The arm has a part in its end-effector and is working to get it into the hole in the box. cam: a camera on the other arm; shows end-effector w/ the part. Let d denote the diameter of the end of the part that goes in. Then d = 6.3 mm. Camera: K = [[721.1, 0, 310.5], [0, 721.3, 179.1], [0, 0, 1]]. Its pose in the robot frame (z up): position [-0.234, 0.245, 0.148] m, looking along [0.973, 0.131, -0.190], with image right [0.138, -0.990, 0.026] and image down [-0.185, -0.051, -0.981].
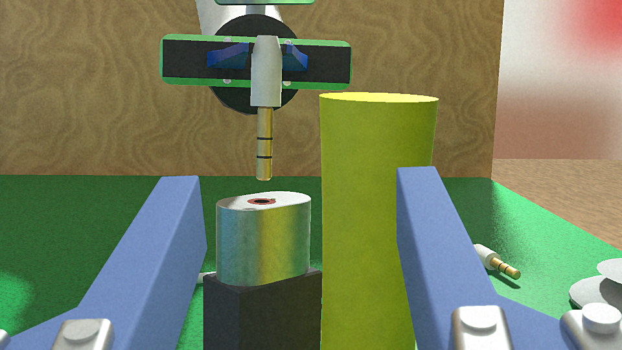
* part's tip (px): (263, 179)
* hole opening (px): (261, 201)
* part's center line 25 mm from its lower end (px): (265, 118)
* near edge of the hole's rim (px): (261, 203)
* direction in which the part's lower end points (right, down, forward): [-0.03, 0.99, 0.12]
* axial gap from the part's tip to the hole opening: 10 mm
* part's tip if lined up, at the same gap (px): (261, 178)
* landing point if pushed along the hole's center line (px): (263, 202)
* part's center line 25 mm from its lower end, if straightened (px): (264, 118)

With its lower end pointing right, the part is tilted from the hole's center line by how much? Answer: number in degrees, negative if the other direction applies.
-1

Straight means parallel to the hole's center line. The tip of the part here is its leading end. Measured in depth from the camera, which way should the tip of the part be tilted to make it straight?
Away from the camera

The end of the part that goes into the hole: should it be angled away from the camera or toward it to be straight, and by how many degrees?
Away from the camera, 4°

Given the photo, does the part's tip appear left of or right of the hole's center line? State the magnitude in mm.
right, 1 mm

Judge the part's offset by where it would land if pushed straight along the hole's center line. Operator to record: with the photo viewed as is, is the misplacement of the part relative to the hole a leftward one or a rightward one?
Rightward

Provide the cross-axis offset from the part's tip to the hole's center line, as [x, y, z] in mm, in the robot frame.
[2.3, 1.2, 0.0]

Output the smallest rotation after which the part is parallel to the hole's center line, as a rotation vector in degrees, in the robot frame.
[0, -4, 0]

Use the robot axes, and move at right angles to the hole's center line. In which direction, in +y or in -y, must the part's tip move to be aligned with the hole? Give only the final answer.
+y
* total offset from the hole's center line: 3 mm
